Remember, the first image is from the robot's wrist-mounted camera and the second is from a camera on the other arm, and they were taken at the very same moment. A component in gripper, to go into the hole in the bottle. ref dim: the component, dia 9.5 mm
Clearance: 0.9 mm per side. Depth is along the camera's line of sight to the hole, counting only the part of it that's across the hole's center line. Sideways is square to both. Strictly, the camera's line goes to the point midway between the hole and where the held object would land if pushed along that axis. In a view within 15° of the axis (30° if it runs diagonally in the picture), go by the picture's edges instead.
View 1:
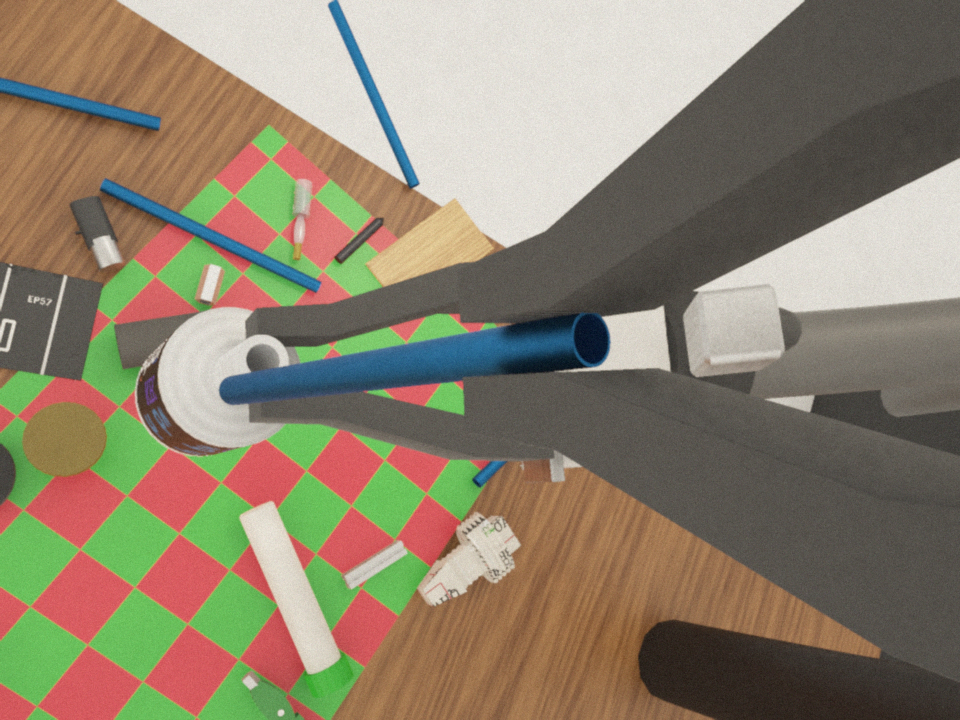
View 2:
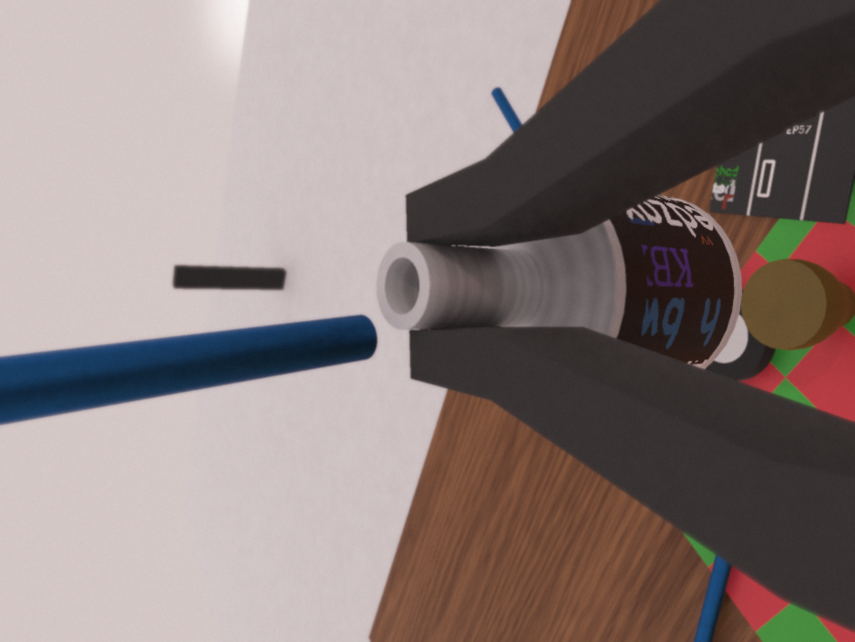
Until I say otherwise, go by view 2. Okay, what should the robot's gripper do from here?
Swing the component's rear end 5 deg up in the image and 6 deg farther from the camera, pivoting on its leading end. Shift the component 10 mm up in the image and 11 mm closer to the camera. Then push it straight in.
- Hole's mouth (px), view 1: [263, 360]
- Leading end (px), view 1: [233, 390]
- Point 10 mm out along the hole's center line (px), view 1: [272, 355]
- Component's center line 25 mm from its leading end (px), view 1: [266, 385]
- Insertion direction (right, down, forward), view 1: [-0.53, 0.17, 0.83]
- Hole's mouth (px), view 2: [401, 286]
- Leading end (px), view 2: [362, 337]
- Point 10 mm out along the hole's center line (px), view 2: [359, 285]
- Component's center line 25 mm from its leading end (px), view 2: [256, 352]
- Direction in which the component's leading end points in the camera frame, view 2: [0.70, -0.10, 0.71]
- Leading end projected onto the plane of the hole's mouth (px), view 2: [371, 336]
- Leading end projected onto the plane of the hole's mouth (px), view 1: [231, 391]
